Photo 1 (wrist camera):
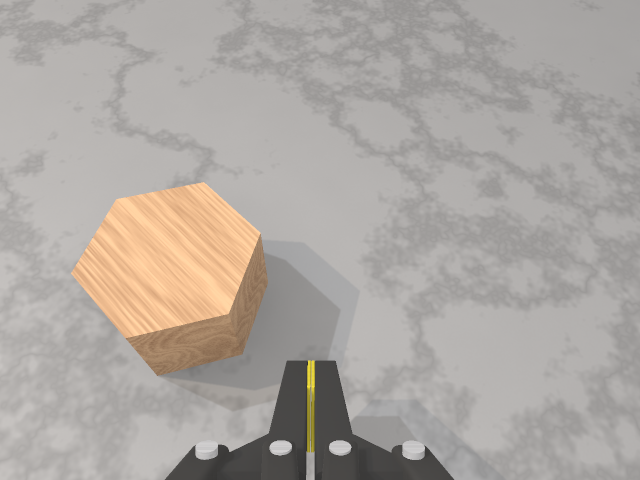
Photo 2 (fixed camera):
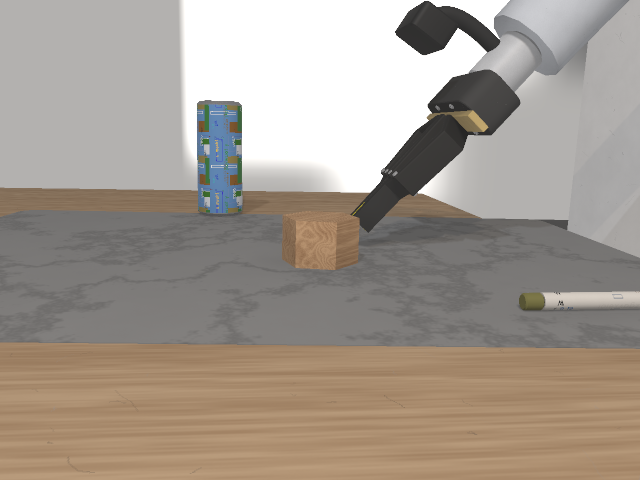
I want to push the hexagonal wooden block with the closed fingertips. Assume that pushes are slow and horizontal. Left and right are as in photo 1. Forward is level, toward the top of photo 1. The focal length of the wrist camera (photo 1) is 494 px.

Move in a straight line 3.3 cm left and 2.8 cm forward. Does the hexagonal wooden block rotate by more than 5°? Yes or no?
No
